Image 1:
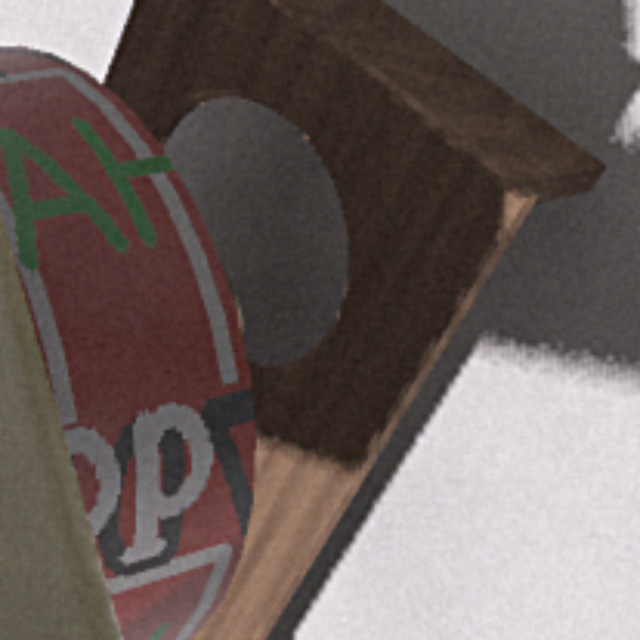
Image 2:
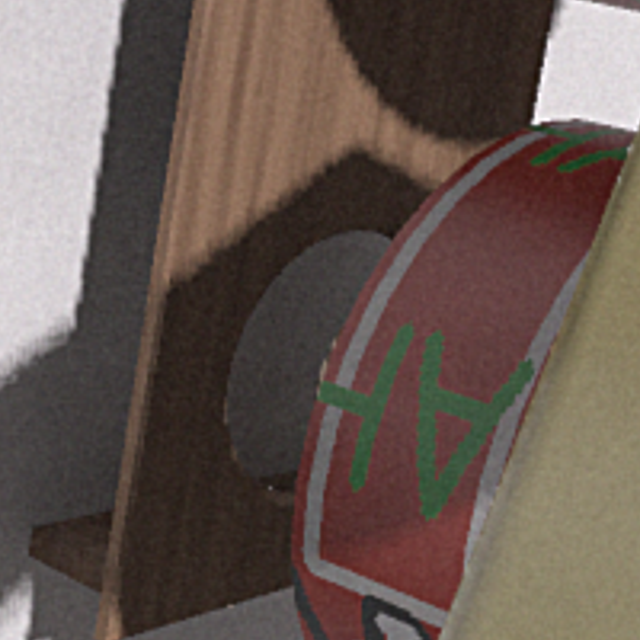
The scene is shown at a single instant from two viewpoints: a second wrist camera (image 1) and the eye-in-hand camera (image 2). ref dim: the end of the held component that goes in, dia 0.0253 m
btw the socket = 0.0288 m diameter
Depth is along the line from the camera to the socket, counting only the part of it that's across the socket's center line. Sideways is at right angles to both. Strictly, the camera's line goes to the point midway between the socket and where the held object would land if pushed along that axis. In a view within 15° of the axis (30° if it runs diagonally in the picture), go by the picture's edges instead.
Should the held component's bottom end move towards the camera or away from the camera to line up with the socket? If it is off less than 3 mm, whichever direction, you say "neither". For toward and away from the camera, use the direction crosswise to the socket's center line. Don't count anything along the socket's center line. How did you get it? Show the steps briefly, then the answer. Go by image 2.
Image 2: leading end at (386, 379), socket at (343, 365)
Image 1: leading end at (176, 315), socket at (232, 232)
Let g be the gap along the axis, d the offset away from image 2's camera, and s the offset downward in image 2
s ≈ -0.3 mm
In image 2 it looks 4.3 mm out along the axis: 0.76 g + 0.65 d = 4.3
In image 1 it looks 7.0 mm across the axis (down is positive): -0.93 d - 0.37 s = 7.0
Solving: g = 12.0 mm, d = -7.4 mm
Answer: Away
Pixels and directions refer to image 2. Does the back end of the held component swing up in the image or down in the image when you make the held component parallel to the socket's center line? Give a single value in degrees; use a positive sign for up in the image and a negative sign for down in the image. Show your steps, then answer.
Leading end at (386, 379)
10 mm back along its center line: (466, 405)
If it were straight, that would be at (464, 408)
The difference has a component of 3.1 px up in the image
At about 10.76 px/mm, that's 3.1 / 10.76 = 0.3 mm
Its back end leans asin(0.3 / 10) = 2° that way, so its leading end points down in the image
Answer: -2
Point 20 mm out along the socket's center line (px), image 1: (82, 261)
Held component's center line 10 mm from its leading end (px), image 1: (95, 333)
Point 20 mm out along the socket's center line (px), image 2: (488, 420)
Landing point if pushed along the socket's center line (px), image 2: (298, 345)
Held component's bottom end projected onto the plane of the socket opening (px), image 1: (265, 295)
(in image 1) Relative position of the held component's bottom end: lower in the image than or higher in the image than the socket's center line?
Lower
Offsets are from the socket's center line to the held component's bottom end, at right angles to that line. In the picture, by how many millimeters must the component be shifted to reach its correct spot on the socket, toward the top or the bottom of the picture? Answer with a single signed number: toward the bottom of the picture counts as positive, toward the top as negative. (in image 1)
-7.1 mm
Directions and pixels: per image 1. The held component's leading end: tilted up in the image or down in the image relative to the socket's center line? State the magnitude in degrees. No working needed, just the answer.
0 degrees
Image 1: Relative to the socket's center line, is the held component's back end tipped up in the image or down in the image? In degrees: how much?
0 degrees
